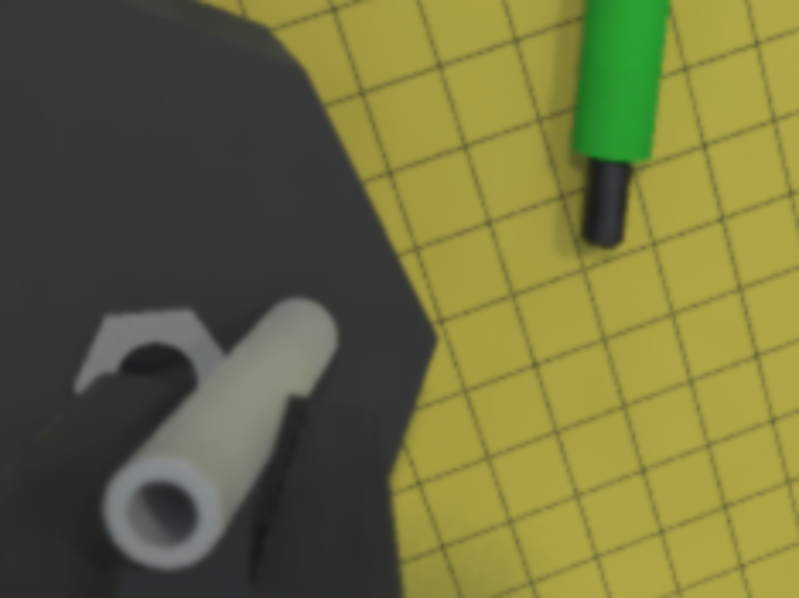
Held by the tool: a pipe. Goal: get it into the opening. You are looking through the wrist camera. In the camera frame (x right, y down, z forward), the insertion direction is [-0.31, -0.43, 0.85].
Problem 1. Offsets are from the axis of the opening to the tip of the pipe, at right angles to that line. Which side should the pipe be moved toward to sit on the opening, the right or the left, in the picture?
left

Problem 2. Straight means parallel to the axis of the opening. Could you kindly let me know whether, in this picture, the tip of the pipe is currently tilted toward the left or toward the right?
The tip is tilted toward the right.

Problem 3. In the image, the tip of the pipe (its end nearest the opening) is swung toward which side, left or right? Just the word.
right

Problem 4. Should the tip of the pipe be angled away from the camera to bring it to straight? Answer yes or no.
no

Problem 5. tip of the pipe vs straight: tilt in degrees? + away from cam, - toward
+9.7°

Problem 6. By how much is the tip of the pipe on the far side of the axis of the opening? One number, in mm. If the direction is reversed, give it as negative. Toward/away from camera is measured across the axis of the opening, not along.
-1.1
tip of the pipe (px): (299, 336)
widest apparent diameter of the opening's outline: 83 px
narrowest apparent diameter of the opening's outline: 76 px
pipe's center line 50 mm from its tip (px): (212, 449)
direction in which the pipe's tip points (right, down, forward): [-0.07, -0.34, 0.94]
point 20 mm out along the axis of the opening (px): (170, 446)
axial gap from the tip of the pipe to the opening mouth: 2.2 mm
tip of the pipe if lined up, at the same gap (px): (158, 387)
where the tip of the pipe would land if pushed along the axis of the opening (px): (296, 330)
